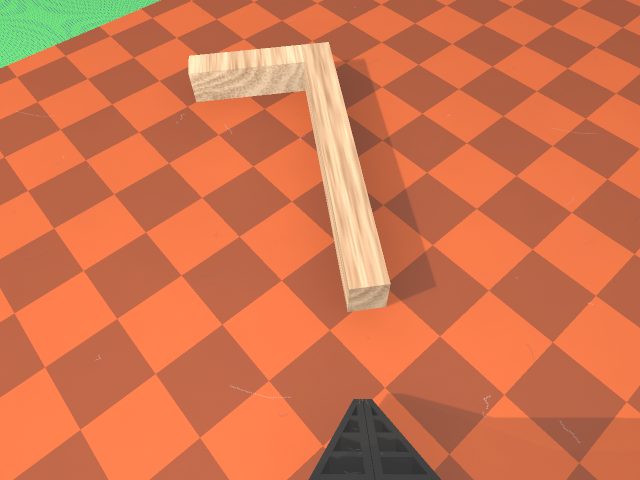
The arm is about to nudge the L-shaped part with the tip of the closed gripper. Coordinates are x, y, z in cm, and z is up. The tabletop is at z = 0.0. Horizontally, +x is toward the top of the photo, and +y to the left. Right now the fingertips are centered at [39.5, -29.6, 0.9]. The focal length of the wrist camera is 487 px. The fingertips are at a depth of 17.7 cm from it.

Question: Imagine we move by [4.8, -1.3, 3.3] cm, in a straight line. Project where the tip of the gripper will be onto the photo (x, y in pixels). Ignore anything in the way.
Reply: [396, 247]

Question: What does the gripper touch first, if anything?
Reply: Nothing

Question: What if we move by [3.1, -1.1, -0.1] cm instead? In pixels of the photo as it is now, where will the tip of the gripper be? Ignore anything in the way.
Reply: [385, 332]

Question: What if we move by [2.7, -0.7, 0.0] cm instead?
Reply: [377, 338]

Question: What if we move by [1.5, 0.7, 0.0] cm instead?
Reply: [341, 367]

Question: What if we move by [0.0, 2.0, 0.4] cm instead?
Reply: [306, 405]
